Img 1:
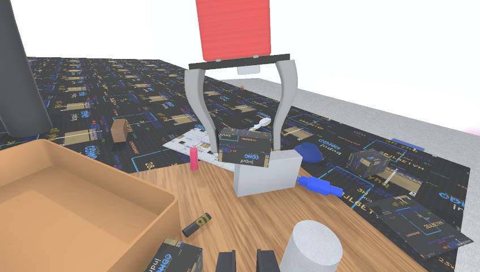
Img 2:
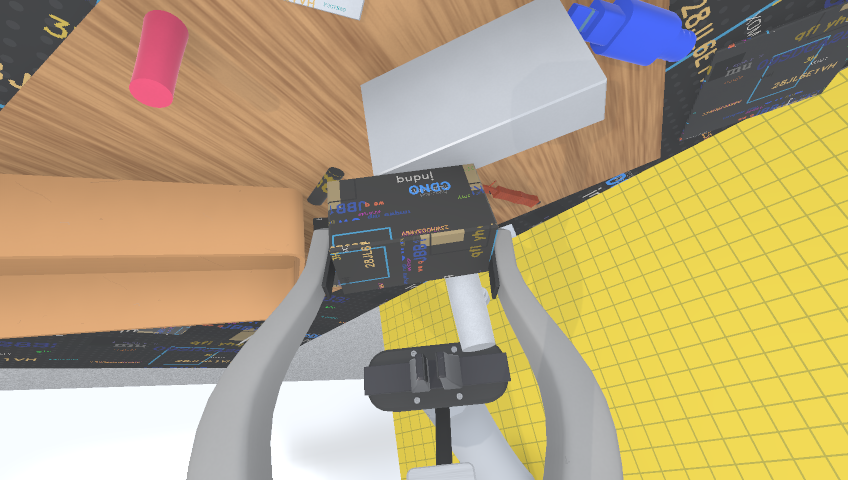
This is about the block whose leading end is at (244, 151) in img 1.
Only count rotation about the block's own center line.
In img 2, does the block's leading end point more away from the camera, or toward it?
away
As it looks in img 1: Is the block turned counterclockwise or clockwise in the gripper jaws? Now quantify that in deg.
10 deg clockwise
